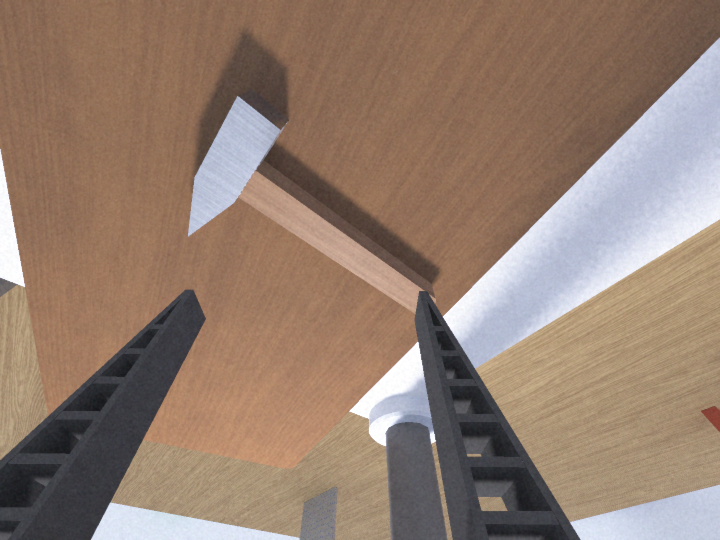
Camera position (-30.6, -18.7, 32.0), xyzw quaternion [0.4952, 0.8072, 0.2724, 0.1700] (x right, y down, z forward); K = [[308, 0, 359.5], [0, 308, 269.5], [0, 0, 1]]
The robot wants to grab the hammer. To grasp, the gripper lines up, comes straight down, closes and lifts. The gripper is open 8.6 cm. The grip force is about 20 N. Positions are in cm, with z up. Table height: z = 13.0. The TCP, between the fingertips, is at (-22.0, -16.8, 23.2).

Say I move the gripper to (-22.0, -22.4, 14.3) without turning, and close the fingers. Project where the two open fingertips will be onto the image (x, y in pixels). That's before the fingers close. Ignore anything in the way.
(162, 165) and (311, 166)

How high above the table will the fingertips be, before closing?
1.3 cm

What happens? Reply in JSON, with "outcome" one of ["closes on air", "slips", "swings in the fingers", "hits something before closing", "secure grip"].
{"outcome": "secure grip"}
